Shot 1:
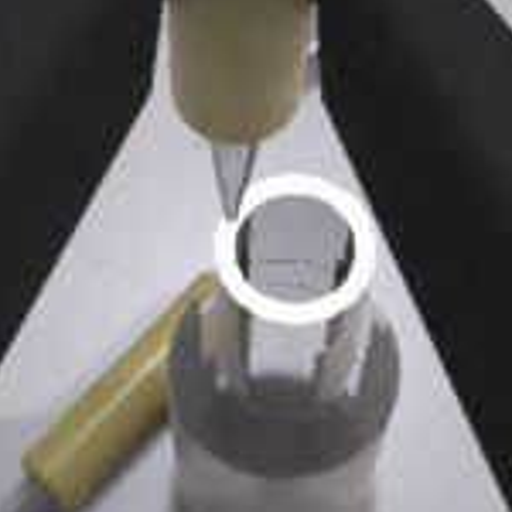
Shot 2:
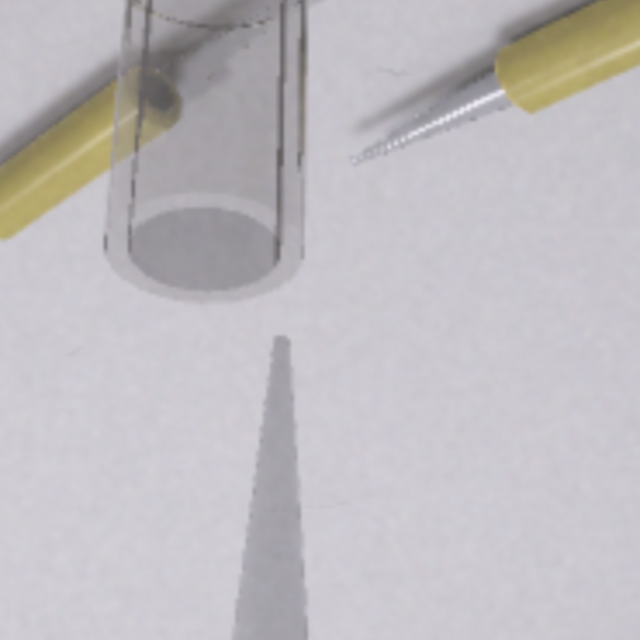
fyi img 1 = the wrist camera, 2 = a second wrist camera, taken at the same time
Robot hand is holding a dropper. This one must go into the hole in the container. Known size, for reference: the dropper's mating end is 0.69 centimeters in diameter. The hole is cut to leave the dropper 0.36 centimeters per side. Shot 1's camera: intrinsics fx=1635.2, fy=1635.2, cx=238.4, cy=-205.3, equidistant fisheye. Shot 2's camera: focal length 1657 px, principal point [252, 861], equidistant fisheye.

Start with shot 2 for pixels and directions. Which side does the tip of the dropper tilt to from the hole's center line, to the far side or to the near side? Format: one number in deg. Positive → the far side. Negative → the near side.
4
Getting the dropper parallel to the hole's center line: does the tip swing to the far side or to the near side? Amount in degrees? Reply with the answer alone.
near side, 4 deg
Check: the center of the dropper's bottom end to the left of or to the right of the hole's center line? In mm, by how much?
right, 7.3 mm
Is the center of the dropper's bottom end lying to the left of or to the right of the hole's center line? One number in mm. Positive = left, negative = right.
-7.3
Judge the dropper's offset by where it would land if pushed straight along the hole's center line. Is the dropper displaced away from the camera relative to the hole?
No
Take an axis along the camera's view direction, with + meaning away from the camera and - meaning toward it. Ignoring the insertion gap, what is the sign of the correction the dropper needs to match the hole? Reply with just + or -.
+
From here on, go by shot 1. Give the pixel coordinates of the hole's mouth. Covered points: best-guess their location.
[295, 248]
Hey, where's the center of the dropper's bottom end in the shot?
[231, 218]
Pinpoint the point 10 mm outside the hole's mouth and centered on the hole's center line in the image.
[298, 213]
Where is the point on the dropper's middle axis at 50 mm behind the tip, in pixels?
[239, 8]
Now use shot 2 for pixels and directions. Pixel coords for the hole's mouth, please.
[204, 250]
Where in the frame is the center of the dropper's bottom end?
[281, 339]
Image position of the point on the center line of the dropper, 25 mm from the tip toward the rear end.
[272, 590]
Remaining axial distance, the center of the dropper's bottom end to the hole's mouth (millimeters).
10.0 mm
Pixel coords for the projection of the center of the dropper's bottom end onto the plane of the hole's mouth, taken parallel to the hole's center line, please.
[283, 247]
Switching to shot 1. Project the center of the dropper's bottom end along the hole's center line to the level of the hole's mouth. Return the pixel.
[231, 252]
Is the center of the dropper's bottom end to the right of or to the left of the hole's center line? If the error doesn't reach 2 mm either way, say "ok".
left
